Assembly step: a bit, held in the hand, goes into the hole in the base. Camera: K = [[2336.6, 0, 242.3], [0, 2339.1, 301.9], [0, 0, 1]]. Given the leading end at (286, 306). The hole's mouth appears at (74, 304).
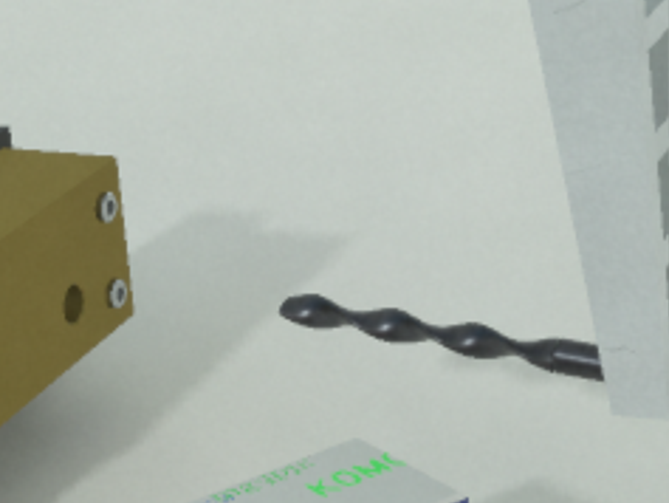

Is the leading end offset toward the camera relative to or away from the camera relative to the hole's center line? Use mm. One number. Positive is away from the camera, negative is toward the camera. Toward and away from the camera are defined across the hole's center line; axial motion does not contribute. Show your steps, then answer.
Leading end at (286, 306), hole at (74, 304)
Gap along the axis ≈ 33.3 mm
Pushed straight in, it lands at (61, 282)
Its miss has a component of 15.2 px toward the camera
Scale that way ≈ 3.61 px/mm
Offset = 15.2 / 3.61 = 4.2 mm
So: -4.2
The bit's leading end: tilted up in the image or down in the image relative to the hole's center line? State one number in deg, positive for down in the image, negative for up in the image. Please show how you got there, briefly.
Leading end at (286, 306)
30 mm back along its center line: (504, 345)
If it were straight, that would be at (507, 329)
The difference has a component of 16.8 px down in the image
At about 8.1 px/mm, that's 16.8 / 8.1 = 2.1 mm
Its rear end leans asin(2.1 / 30) = 4° that way, so its leading end points up in the image
So: -4
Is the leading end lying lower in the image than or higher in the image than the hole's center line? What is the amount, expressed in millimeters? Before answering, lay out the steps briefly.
Leading end at (286, 306), hole at (74, 304)
Gap along the axis ≈ 33.3 mm
Pushed straight in, it lands at (61, 282)
Its miss has a component of 20.1 px up in the image
Scale that way ≈ 7.37 px/mm
Offset = 20.1 / 7.37 = 2.7 mm
So: higher, 2.7 mm
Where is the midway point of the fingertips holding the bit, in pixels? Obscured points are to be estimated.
(656, 393)
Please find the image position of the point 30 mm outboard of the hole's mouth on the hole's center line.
(273, 325)
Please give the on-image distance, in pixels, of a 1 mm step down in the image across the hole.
7.3
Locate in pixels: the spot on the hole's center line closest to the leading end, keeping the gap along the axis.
(296, 328)
